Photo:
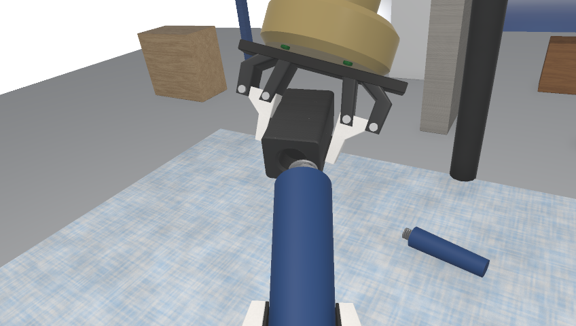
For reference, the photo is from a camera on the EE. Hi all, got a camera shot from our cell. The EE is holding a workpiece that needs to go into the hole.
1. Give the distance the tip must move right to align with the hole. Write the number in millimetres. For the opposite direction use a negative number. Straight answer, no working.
-7.0
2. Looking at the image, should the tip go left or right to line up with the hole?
Left
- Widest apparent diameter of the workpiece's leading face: 28 px
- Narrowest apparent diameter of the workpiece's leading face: 20 px
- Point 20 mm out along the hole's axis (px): [283, 186]
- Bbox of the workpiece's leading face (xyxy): [289, 159, 317, 179]
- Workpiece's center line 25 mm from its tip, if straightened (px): [292, 203]
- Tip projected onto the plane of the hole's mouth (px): [306, 160]
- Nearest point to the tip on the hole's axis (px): [288, 171]
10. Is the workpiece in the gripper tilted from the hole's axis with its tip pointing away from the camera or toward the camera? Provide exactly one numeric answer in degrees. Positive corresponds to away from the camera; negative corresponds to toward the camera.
-1
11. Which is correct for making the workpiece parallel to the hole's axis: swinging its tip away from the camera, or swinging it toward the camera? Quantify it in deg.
Away, 1°
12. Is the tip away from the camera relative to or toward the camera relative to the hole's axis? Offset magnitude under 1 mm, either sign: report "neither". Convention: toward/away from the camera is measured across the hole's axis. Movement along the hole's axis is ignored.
Toward
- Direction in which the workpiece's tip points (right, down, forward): [0.04, -0.69, 0.73]
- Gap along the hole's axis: 8.4 mm
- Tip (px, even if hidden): [303, 169]
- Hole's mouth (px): [292, 161]
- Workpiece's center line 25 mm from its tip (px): [302, 206]
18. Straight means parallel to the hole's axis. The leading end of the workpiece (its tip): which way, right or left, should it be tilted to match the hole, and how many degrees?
Right, 12°
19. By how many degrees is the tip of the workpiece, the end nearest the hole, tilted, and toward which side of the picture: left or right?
12° to the left
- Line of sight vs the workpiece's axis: 44°
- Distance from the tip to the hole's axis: 8.3 mm
